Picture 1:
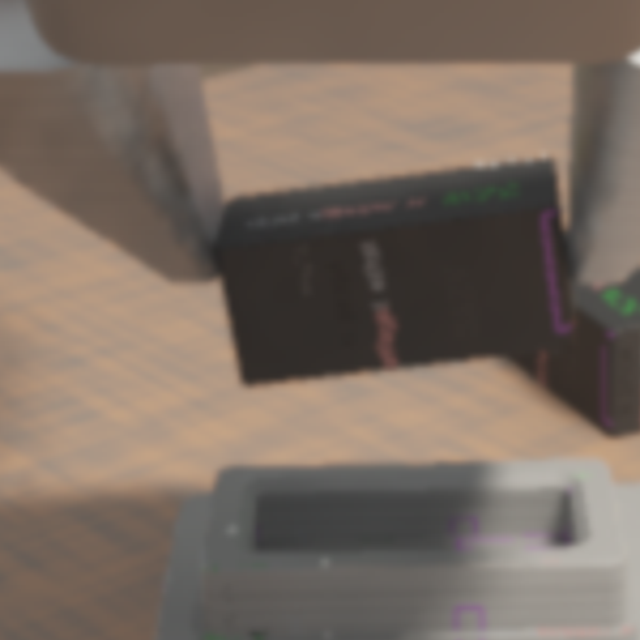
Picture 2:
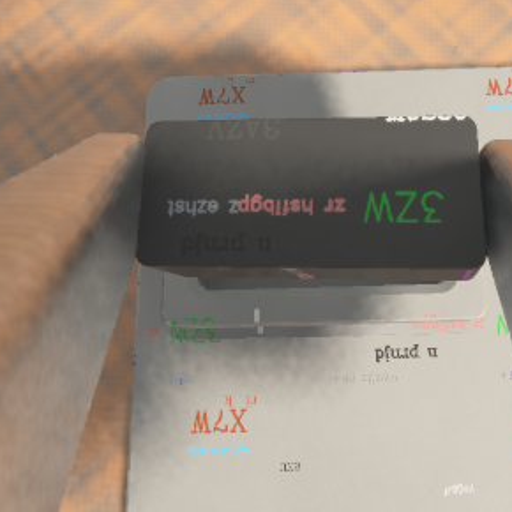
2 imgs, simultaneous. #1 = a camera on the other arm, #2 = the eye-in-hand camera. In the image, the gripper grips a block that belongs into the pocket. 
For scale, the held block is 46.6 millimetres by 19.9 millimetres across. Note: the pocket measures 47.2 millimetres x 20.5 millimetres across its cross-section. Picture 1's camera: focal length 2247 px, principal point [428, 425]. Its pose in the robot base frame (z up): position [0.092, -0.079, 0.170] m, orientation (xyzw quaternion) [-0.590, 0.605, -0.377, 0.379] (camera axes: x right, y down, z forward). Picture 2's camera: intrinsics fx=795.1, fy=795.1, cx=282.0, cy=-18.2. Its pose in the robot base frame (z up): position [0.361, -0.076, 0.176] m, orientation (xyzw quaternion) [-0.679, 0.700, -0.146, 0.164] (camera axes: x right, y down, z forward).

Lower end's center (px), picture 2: [323, 212]
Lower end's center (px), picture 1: [409, 339]
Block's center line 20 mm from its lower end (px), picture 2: [306, 191]

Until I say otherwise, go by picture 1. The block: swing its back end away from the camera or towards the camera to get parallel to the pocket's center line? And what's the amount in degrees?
Away, 1 degree
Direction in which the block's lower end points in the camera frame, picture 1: [0.14, 0.89, 0.44]
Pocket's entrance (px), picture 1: [412, 511]
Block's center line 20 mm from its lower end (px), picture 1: [388, 206]

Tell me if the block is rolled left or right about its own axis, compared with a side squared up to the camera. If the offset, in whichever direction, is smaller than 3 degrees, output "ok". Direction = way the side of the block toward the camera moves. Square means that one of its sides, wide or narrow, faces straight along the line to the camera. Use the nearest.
Left
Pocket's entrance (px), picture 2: [320, 229]
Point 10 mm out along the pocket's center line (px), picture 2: [321, 221]
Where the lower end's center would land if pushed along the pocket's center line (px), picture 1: [413, 515]
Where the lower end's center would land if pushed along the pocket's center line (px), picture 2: [321, 236]
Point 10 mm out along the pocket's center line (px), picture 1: [411, 449]
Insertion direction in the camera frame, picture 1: [0.01, 0.90, 0.43]

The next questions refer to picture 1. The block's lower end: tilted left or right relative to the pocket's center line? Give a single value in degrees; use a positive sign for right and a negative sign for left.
7

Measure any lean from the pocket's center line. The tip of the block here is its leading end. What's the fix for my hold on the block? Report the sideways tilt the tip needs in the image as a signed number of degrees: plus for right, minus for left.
-7°

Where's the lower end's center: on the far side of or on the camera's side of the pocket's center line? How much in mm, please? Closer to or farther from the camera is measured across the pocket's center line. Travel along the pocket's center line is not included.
Camera's side, 1.4 mm

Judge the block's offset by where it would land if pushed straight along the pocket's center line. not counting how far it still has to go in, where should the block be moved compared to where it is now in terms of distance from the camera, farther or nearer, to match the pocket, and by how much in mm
farther, 1.4 mm

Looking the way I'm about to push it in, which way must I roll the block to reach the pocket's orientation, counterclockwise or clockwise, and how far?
Counterclockwise, 3°.
